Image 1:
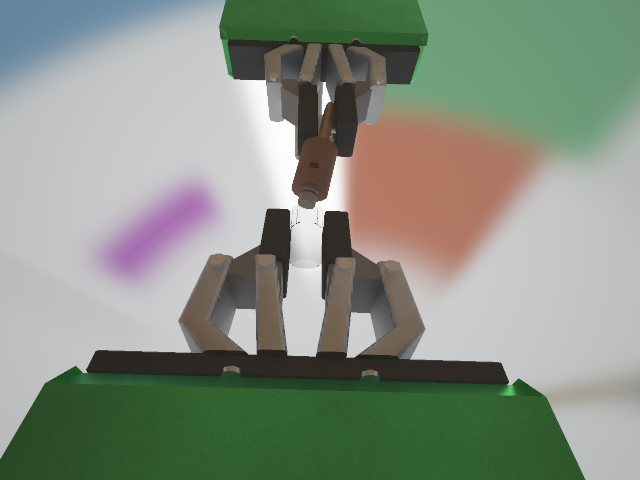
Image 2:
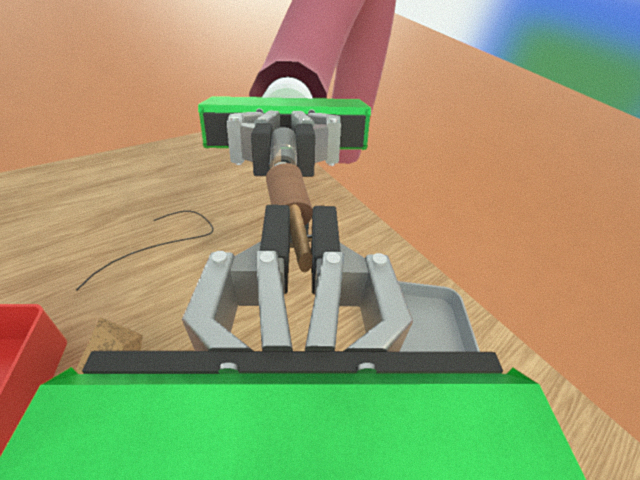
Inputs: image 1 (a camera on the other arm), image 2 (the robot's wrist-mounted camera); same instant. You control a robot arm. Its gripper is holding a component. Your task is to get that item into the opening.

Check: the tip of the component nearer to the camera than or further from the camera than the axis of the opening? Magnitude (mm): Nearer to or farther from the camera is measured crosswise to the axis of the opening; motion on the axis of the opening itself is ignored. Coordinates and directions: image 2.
2.5 mm nearer
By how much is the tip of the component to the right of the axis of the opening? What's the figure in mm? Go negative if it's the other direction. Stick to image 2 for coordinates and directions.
-0.9
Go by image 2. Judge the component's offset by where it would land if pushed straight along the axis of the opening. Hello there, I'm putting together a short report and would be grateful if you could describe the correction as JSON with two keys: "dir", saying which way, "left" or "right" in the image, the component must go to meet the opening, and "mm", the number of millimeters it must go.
{"dir": "right", "mm": 0.9}
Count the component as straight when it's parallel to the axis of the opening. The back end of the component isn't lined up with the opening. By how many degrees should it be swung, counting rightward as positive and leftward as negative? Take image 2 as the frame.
-11°
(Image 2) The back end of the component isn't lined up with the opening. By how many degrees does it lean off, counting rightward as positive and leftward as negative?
+11°
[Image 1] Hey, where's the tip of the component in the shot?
(306, 204)
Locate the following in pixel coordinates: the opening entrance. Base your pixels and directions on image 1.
(307, 210)
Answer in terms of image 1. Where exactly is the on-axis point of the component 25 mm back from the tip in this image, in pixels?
(317, 158)
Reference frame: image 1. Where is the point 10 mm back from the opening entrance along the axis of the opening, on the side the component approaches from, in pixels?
(308, 190)
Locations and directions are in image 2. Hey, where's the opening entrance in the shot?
(283, 166)
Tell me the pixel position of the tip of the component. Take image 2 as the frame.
(281, 168)
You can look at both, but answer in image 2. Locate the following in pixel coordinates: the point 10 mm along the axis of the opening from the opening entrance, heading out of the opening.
(282, 180)
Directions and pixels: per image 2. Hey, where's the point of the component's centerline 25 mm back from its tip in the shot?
(291, 206)
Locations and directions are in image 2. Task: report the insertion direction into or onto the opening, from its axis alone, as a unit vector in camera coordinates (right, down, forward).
[-0.04, -0.78, 0.63]
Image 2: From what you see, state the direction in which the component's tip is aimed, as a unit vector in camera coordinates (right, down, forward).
[-0.23, -0.76, 0.60]
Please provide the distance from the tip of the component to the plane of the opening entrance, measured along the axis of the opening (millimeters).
4.2
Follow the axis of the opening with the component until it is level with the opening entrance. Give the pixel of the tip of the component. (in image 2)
(281, 162)
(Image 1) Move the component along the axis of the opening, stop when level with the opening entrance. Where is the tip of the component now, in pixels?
(305, 213)
